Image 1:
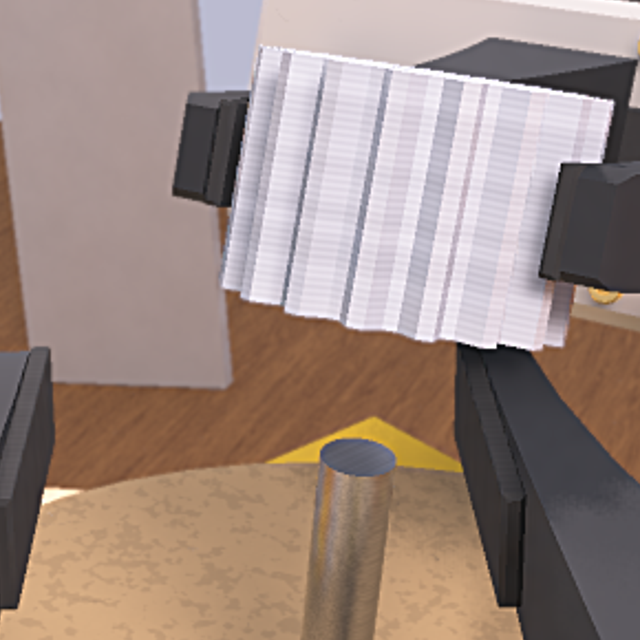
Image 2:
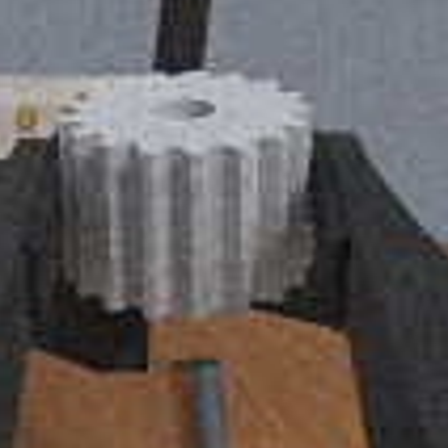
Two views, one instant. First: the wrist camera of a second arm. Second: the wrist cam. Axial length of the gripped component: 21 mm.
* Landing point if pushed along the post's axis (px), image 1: (374, 441)
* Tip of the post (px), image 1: (358, 456)
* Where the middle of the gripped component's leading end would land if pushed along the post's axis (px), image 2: (196, 368)
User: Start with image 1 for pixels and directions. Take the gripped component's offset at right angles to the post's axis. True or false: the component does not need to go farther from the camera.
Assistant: True
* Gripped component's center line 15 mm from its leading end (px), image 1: (420, 143)
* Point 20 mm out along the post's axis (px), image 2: (181, 213)
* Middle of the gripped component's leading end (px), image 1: (389, 309)
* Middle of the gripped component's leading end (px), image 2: (187, 264)
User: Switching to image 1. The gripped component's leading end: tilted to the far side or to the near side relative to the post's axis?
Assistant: Near side
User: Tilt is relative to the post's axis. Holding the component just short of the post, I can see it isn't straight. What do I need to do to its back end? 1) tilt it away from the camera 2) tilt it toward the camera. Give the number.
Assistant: 2
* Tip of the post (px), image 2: (194, 363)
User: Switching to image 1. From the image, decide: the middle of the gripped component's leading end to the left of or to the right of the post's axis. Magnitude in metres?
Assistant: 0.0013 m right
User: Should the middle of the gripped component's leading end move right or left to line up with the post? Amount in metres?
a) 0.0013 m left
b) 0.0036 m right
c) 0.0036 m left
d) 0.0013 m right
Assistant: a
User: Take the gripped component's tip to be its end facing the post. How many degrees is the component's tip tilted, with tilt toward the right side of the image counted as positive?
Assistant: -4°
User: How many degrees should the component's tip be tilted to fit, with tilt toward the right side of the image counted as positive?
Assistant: 4°
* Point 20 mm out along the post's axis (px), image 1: (380, 259)
